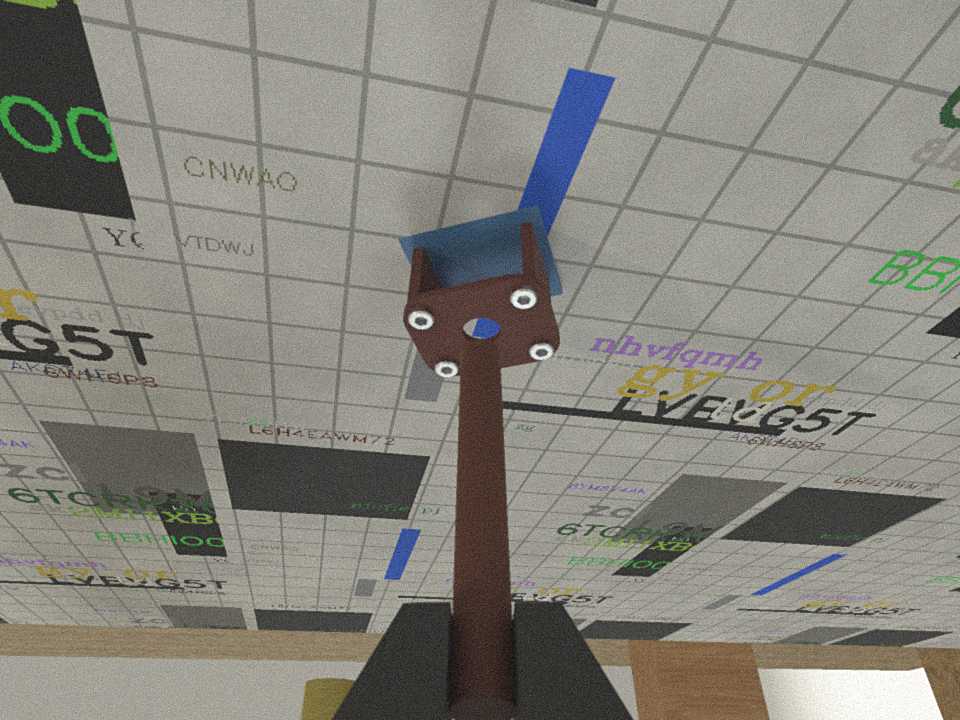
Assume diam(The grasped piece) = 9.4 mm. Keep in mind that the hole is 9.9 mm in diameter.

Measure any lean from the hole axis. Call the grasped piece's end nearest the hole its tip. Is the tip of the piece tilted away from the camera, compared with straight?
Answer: Yes
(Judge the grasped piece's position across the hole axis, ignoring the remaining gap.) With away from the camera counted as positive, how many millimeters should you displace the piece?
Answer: 7.5 mm
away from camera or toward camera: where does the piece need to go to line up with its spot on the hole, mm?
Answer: away from camera, 7.5 mm
